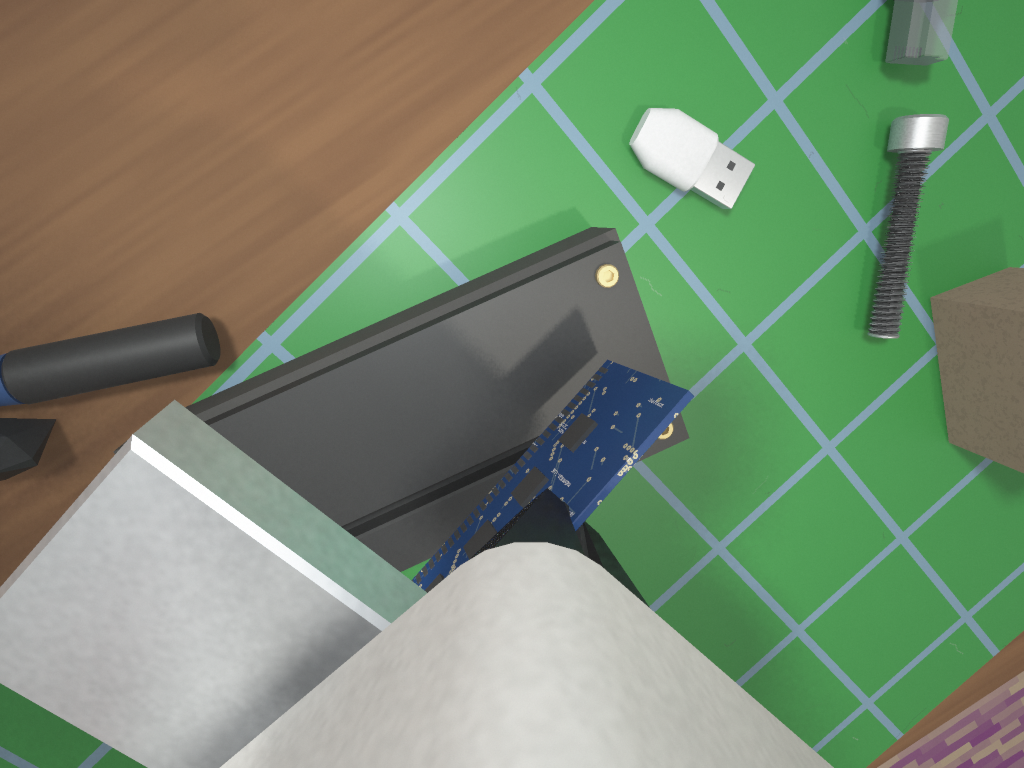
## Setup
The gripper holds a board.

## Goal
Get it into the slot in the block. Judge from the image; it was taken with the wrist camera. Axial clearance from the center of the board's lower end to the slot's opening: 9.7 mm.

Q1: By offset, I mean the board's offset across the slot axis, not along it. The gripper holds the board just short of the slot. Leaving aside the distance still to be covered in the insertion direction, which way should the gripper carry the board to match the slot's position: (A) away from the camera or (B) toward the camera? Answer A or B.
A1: A
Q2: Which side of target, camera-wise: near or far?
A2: Near.
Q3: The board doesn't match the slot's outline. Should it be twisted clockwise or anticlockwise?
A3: clockwise
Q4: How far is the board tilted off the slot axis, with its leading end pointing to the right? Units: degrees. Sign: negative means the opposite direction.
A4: -7
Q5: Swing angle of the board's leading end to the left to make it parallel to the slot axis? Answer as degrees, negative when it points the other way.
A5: -7
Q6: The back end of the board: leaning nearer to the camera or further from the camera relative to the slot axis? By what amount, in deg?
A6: 1° nearer
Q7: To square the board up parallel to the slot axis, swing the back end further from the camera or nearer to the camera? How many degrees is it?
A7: 1° further
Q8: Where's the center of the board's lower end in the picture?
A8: (506, 478)
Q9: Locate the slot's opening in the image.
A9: (462, 481)
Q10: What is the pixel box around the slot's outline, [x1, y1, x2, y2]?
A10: [319, 412, 600, 551]
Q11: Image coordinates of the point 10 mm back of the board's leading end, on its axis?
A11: (519, 495)
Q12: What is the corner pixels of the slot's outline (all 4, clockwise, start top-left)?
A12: (319, 539), (595, 412), (600, 425), (326, 551)
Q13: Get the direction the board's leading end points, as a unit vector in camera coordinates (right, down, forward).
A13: [-0.28, -0.20, 0.94]
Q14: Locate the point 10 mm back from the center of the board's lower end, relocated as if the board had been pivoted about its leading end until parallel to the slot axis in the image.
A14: (513, 497)
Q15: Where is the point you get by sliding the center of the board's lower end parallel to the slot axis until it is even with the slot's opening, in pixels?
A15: (499, 461)
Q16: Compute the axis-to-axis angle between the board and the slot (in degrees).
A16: 7
